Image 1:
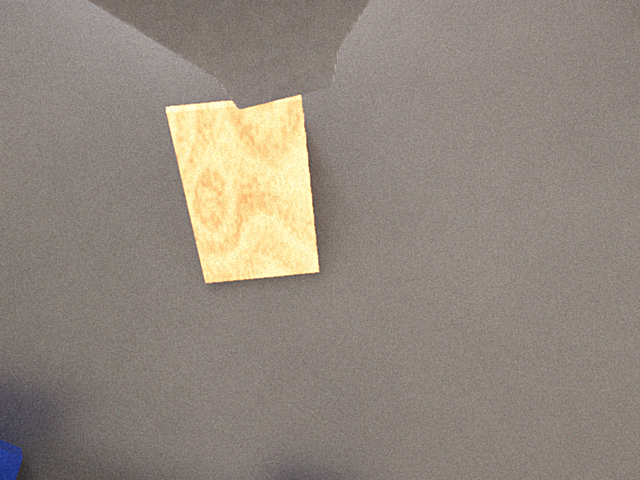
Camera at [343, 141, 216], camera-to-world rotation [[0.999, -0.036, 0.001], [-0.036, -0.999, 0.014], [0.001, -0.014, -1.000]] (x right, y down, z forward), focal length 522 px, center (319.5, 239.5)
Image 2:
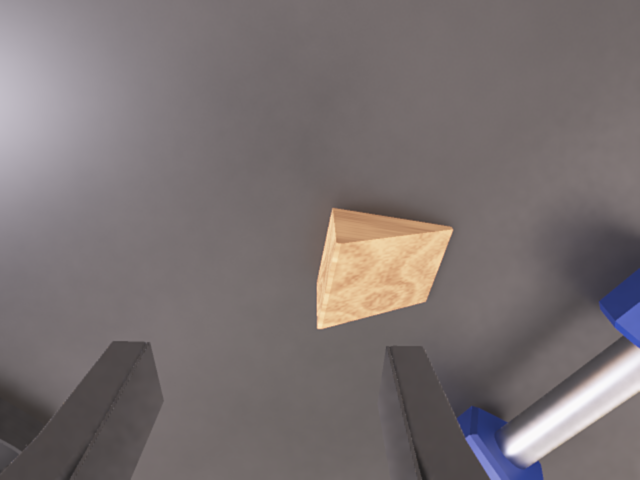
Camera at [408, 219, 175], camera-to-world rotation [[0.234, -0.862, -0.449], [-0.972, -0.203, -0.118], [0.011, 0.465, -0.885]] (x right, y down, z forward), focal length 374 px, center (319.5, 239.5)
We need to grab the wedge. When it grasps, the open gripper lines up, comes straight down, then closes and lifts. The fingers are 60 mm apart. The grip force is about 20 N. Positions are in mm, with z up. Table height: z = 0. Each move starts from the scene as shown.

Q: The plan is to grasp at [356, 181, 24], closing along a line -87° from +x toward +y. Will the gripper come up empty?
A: Yes.

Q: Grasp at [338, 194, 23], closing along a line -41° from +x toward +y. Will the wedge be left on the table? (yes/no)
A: yes
